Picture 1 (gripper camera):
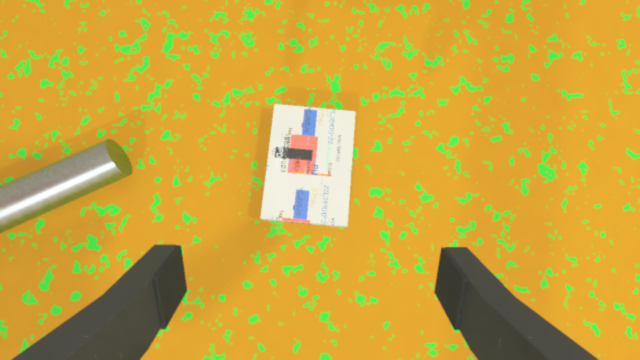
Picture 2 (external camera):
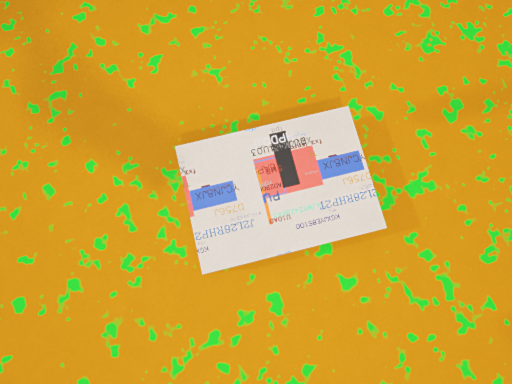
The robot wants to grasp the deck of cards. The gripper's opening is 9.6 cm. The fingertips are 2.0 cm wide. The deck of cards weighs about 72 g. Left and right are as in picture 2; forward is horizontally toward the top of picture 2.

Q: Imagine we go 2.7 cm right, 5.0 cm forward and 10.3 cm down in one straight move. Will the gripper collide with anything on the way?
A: Yes
